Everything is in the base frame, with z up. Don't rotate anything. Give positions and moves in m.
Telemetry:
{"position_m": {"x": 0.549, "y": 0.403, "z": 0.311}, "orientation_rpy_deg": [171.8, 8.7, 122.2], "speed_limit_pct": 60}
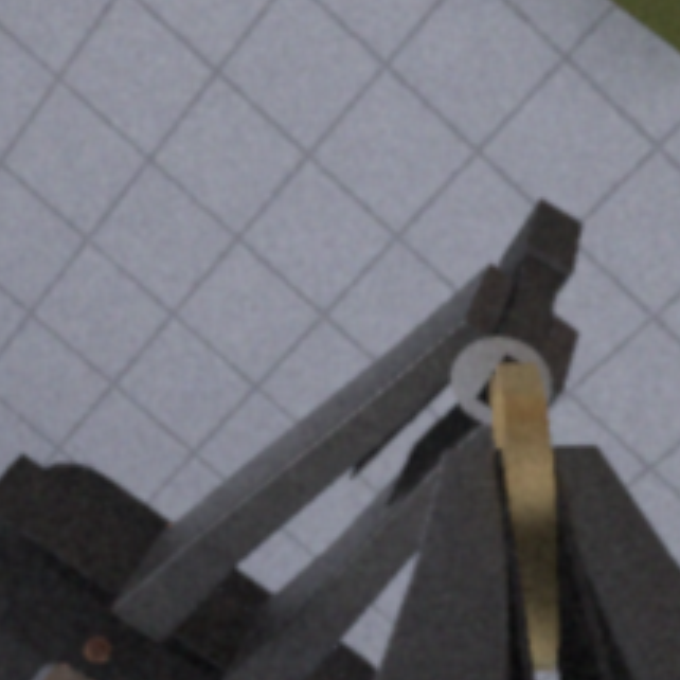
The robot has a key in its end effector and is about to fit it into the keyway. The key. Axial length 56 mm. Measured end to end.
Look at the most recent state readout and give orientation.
[171.8, 8.7, 122.2]

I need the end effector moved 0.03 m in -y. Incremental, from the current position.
{"x": 0.000, "y": -0.030, "z": 0.000}
